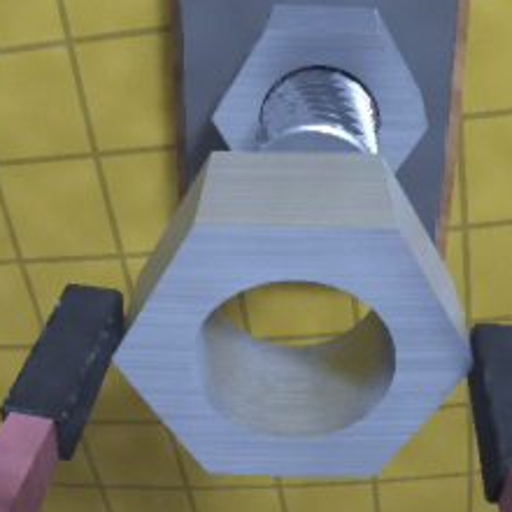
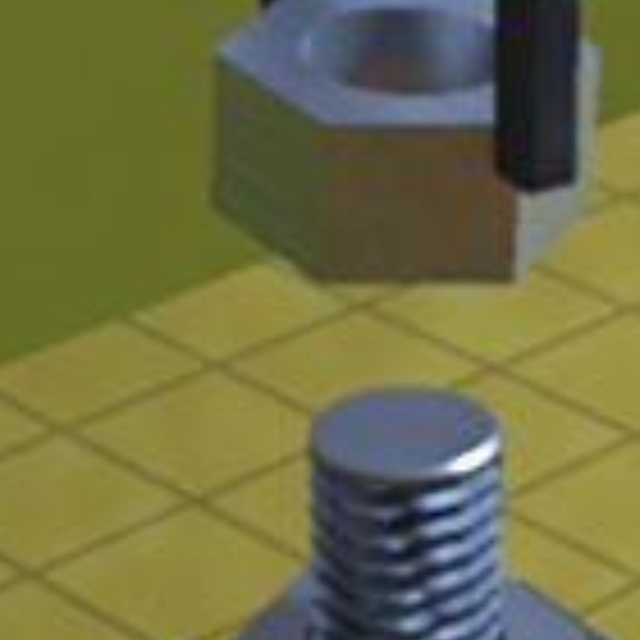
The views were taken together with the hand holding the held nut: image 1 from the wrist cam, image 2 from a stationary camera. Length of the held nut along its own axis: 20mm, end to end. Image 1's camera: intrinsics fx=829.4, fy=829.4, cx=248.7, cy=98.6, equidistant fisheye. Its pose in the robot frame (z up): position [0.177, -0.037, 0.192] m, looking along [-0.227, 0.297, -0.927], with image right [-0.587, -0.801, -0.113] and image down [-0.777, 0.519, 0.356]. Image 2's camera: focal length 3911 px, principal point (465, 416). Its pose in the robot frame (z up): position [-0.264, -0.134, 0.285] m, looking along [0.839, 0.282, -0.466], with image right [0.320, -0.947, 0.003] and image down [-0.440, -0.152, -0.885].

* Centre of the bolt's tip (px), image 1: (313, 188)
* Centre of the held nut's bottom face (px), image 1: (295, 276)
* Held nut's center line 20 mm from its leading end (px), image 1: (293, 363)
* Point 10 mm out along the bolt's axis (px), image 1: (310, 217)
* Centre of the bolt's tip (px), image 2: (405, 426)
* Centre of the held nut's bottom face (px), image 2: (400, 209)
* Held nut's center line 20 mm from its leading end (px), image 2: (407, 53)
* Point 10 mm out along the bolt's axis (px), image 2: (404, 352)
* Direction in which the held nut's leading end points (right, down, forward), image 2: [-0.05, 0.87, 0.50]
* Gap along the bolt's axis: 0.0281 m
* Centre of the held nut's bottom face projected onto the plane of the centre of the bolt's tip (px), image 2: (401, 421)
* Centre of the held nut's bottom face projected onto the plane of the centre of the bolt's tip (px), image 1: (305, 186)

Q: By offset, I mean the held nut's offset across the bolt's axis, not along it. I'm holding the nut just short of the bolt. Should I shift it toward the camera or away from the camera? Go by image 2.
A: I should shift it toward the camera.

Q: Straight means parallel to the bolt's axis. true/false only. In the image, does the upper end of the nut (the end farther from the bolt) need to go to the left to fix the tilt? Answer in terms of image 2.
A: true

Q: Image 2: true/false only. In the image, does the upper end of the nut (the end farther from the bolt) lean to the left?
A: false

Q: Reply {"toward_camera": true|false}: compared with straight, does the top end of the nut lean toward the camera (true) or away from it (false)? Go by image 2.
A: {"toward_camera": true}

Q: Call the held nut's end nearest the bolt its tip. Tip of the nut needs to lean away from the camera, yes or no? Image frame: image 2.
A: No

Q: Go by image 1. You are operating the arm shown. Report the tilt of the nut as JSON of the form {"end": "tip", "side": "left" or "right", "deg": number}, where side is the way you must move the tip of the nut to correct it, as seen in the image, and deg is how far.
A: {"end": "tip", "side": "right", "deg": 3}

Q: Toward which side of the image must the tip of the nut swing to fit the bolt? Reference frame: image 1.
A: Right

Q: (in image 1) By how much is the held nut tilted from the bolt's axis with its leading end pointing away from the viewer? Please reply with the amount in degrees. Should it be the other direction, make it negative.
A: 1

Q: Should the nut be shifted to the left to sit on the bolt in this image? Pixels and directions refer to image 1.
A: No

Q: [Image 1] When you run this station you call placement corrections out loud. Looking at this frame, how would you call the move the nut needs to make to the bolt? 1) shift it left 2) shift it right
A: 2
